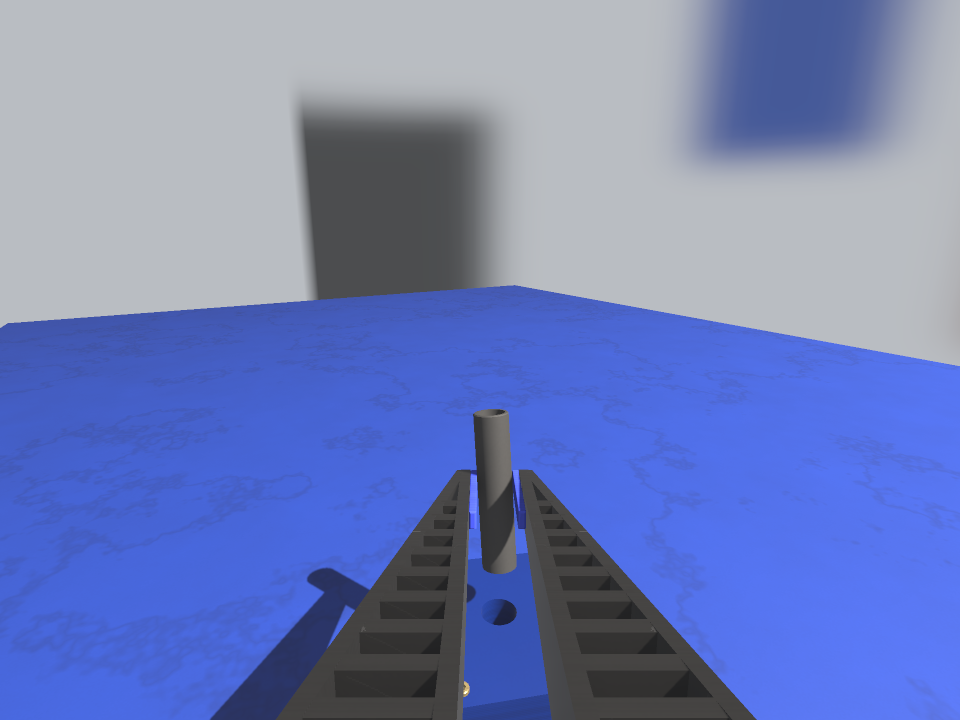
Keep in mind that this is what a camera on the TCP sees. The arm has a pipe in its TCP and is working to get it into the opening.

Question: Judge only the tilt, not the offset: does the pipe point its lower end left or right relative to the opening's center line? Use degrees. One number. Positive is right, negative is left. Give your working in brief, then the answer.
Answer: Lower end at [499, 565]
50 mm back along its center line: [491, 423]
If it were straight, that would be at [501, 431]
The difference has a component of 9.9 px left
At about 3.05 px/mm, that's 9.9 / 3.05 = 3.2 mm
Its top leans asin(3.2 / 50) = 4° that way, so its lower end points right
Answer: 4
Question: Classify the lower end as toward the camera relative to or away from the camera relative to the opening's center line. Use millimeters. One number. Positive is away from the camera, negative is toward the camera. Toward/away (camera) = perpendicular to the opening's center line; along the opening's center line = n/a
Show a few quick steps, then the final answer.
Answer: Lower end at [499, 565], opening at [498, 611]
Gap along the axis ≈ 18.2 mm
Pushed straight in, it lands at [499, 608]
Its miss has a component of 2.8 px away from the camera
Scale that way ≈ 2.07 px/mm
Offset = 2.8 / 2.07 = 1.4 mm
Answer: 1.4
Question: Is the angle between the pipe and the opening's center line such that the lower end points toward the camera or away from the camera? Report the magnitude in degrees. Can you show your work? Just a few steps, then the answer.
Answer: If it were straight, the pipe would be seen about 53° from end-on
It's seen about 62° from end-on
Its top leans 62 - 53 = 9° away from the camera, so its lower end points toward the camera
Answer: 9 degrees toward
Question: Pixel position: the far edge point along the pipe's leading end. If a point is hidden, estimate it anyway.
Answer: [499, 556]
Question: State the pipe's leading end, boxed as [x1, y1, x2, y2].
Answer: [482, 556, 516, 574]
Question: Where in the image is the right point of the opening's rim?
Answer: [516, 612]
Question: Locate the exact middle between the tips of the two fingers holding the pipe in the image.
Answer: [494, 477]
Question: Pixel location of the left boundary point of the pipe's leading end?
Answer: [482, 565]
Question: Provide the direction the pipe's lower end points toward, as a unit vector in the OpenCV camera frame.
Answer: [0.06, 0.99, 0.11]
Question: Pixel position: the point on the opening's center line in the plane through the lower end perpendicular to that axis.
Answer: [499, 567]
